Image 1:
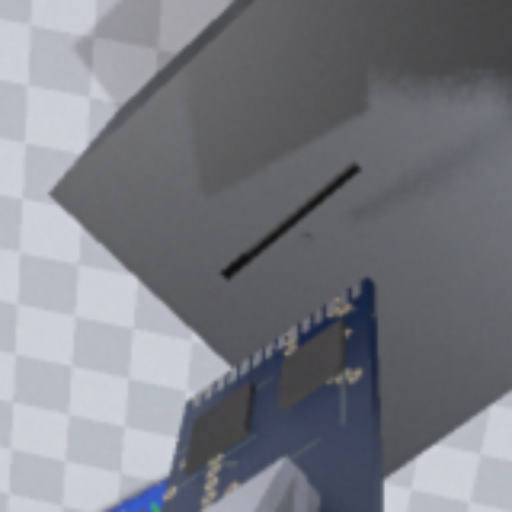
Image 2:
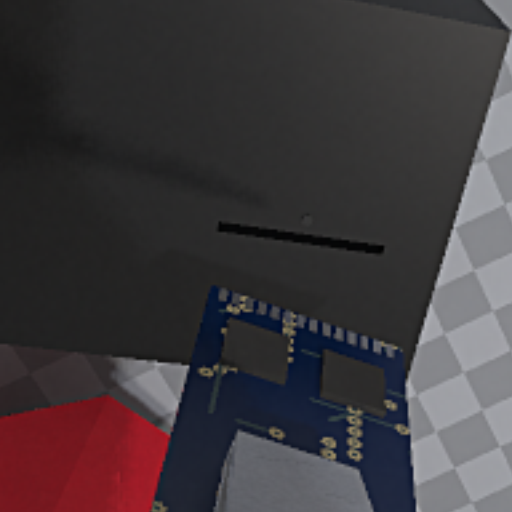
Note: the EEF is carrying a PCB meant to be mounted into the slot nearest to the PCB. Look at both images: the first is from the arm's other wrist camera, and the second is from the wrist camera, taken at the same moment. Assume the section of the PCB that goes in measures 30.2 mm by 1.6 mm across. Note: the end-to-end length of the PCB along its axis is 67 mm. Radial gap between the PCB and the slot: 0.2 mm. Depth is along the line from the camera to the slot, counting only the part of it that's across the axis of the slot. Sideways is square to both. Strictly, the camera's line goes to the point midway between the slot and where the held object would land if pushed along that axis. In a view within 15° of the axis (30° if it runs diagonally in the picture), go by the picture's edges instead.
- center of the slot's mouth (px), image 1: (289, 222)
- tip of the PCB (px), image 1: (279, 342)
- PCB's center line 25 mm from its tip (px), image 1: (267, 446)
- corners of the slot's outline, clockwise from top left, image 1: (219, 272), (354, 160), (362, 169), (227, 280)
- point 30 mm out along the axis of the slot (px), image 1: (244, 324)
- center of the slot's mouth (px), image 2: (302, 238)
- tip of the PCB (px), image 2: (306, 321)
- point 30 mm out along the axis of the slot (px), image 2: (325, 330)
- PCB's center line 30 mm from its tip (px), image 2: (297, 434)
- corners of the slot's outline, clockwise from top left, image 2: (218, 221), (385, 245), (382, 255), (216, 231)
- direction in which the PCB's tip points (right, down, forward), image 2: [0.00, -0.29, 0.96]
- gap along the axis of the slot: 34.3 mm
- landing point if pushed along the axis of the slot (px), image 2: (282, 216)
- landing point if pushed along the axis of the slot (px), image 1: (325, 222)
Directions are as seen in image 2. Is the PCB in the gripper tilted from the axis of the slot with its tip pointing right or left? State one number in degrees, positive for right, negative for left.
8
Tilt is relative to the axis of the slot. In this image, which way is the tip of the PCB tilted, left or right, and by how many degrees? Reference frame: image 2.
Right, 8 degrees
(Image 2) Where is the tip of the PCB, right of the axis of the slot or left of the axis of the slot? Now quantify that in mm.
left, 2.4 mm
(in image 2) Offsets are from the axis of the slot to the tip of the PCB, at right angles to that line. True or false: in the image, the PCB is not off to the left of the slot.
False
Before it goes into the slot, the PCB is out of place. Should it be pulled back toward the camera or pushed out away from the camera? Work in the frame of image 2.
Pushed out
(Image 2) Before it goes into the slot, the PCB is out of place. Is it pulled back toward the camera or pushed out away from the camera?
Pulled back
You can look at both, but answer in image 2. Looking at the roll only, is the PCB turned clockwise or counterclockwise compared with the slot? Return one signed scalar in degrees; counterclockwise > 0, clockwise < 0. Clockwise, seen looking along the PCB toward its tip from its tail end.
-7
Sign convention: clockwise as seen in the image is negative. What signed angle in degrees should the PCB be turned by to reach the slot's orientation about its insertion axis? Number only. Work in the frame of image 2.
7
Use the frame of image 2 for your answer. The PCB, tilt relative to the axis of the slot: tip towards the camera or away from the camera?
away
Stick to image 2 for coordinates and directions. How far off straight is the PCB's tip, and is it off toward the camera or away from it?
6°, away from the camera
